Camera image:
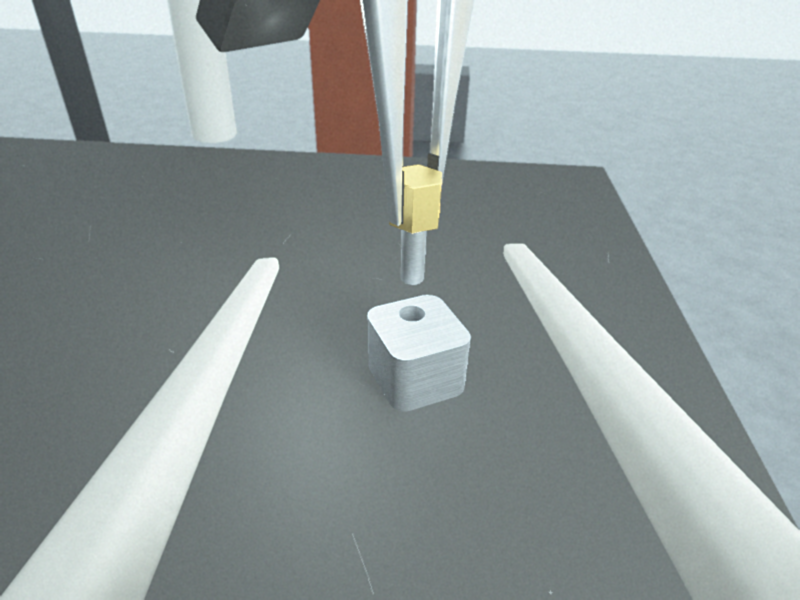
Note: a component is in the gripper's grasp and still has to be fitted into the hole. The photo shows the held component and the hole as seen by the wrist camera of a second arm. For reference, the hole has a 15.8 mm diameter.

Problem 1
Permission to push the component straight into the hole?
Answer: Yes. It's lined up and straight, so guide it straight in.
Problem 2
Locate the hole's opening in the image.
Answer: (411, 313)
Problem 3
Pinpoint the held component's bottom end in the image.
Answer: (412, 279)
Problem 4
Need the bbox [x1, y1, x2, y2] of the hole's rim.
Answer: [398, 305, 425, 321]
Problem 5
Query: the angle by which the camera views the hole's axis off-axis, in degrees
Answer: 53
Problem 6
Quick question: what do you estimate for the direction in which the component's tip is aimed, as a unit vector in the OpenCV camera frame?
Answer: [-0.02, 0.81, 0.59]
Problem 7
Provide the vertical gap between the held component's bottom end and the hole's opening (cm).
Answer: 2.39
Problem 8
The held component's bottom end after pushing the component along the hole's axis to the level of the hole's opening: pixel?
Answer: (410, 313)
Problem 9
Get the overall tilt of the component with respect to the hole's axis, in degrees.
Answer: 0
